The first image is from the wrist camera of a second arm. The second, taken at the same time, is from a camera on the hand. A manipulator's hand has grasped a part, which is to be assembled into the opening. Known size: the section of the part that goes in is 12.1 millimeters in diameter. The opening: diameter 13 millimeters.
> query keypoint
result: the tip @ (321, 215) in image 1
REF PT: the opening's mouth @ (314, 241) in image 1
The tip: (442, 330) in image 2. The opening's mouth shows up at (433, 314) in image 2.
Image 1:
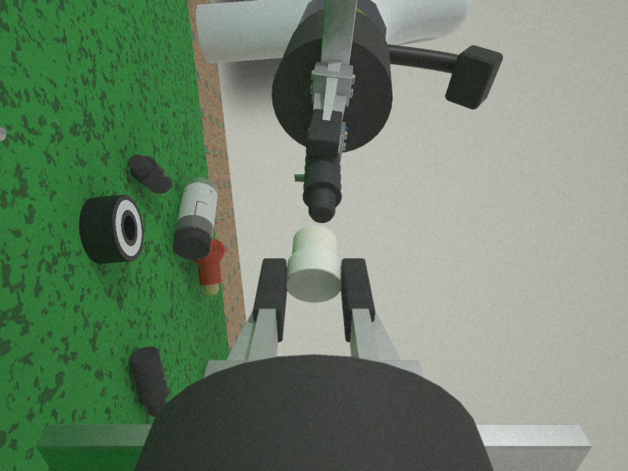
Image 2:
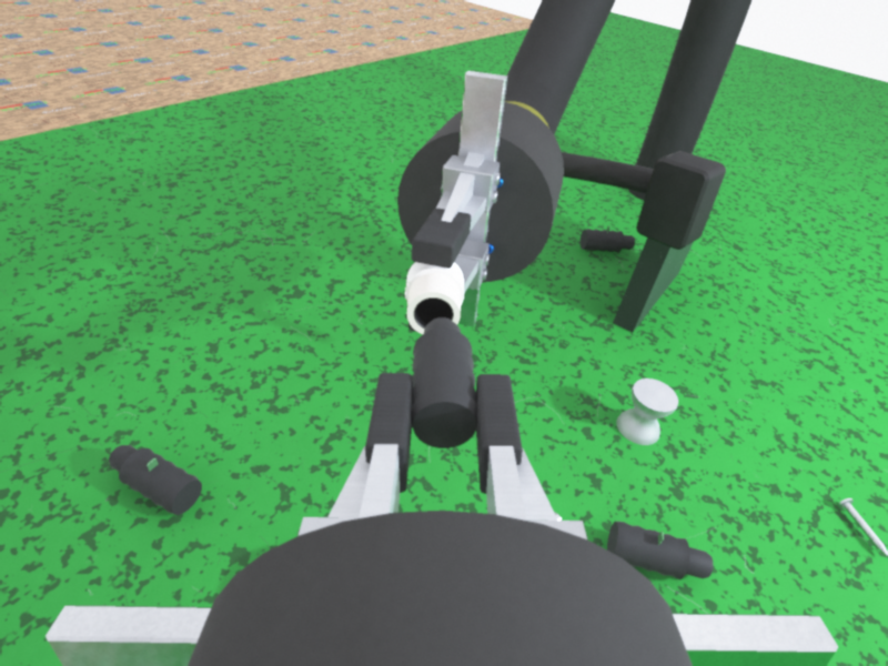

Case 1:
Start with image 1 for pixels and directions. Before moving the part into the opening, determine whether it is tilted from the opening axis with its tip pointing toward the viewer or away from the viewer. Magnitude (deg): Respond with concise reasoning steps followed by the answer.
Tip at (321, 215)
30 mm back along its center line: (322, 173)
If it were straight, that would be at (322, 174)
The difference has a component of 1.4 px toward the viewer
At about 1.64 px/mm, that's 1.4 / 1.64 = 0.9 mm
Its back end leans asin(0.9 / 30) = 2° that way, so its tip points away from the viewer
Final answer: away, 2°

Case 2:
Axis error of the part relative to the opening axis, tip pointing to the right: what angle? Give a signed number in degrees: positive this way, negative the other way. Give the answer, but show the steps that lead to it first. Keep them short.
Tip at (321, 215)
30 mm back along its center line: (322, 173)
If it were straight, that would be at (322, 174)
The difference has a component of 0.2 px to the right
At about 2.01 px/mm, that's 0.2 / 2.01 = 0.1 mm
Its back end leans asin(0.1 / 30) = 0° that way
Final answer: 0

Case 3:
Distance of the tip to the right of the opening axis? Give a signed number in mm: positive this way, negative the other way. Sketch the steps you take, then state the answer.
Tip at (321, 215), opening at (314, 241)
Gap along the axis ≈ 13.3 mm
Pushed straight in, it lands at (321, 236)
Its miss has a component of 6.5 px to the right
Scale that way ≈ 2.37 px/mm
Offset = 6.5 / 2.37 = 2.7 mm
Final answer: 2.7

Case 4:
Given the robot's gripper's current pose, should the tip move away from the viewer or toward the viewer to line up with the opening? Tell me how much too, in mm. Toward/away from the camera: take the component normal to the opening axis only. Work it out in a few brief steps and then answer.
Image 1: tip at (321, 215), opening at (314, 241)
Image 2: tip at (442, 330), opening at (433, 314)
Let g be the gap along the axis, d the offset away from image 1's camera, and s the offset to the right in image 1
s ≈ 2.7 mm
In image 1 it looks 11.6 mm out along the axis: 0.72 g - 0.69 d + 0.01 s = 11.6
In image 2 it looks 3.0 mm across the axis (right is positive): -1.0 d + 0.02 s = 3.0
Solving: g = 13.3 mm, d = -2.9 mm
Final answer: away, 2.9 mm
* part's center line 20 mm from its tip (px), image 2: (443, 368)
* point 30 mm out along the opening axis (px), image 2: (431, 368)
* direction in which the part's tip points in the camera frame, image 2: [-0.02, -0.57, 0.82]
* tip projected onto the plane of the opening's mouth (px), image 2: (442, 308)
